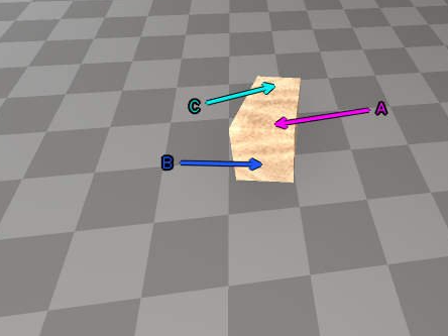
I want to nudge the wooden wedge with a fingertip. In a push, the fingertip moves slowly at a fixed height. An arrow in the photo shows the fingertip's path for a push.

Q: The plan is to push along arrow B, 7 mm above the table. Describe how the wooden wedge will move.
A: It slides, and turns counterclockwise by about 30° (seen from above).
